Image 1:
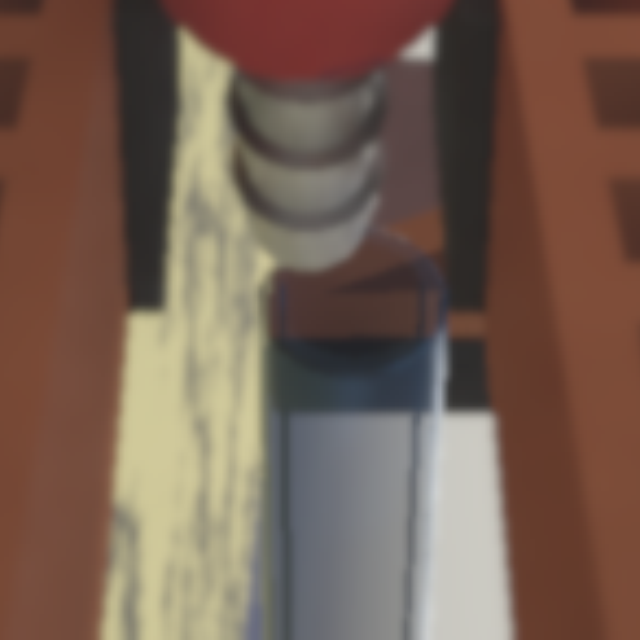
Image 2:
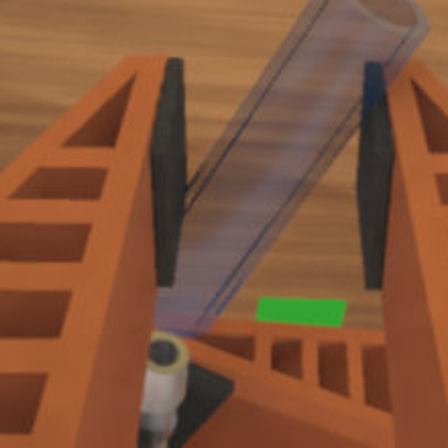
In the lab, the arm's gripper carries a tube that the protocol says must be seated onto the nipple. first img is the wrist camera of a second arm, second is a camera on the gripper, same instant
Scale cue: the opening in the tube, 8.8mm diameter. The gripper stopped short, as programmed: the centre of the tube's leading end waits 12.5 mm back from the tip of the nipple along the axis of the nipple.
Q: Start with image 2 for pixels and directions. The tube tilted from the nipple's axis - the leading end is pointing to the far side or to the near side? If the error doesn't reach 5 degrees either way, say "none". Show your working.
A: If it were straight, the tube would be seen about 44° from end-on
It's seen about 47° from end-on
Its rear end leans 47 - 44 = 3° to the far side, so its leading end points to the near side
So: none
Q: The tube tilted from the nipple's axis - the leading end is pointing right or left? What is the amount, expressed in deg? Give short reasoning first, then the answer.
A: Leading end at x=171, y=297
30 mm back along its center line: x=297, y=117
If it were straight, that would be at x=228, y=95
The difference has a component of 73.0 px right
At about 9.42 px/mm, that's 73.0 / 9.42 = 7.7 mm
Its rear end leans asin(7.7 / 30) = 15° that way, so its leading end points left
So: 15 degrees left
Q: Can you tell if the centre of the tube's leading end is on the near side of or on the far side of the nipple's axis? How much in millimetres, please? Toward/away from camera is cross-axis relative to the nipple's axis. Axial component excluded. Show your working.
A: Image 2: leading end at x=171, y=297, nipple at x=162, y=352
Image 1: leading end at x=352, y=296, nipple at x=307, y=214
Let g be the gap along the axis, d the offset away from image 2's camera, and s the offset to the right in image 2
s ≈ -0.8 mm
In image 2 it looks 6.0 mm out along the axis: 0.66 g + 0.75 d = 6.0
In image 1 it looks 2.7 mm across the axis (right is positive): -0.99 d + 0.1 s = 2.7
Solving: g = 12.3 mm, d = -2.8 mm
So: 2.8 mm to the near side
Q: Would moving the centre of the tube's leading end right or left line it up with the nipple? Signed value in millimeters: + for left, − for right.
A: -0.8
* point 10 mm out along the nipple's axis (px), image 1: x=308, y=295
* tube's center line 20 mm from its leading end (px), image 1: x=348, y=505
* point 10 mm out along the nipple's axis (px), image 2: x=178, y=296
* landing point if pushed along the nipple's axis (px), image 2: x=151, y=368
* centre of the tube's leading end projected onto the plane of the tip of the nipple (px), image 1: x=355, y=196
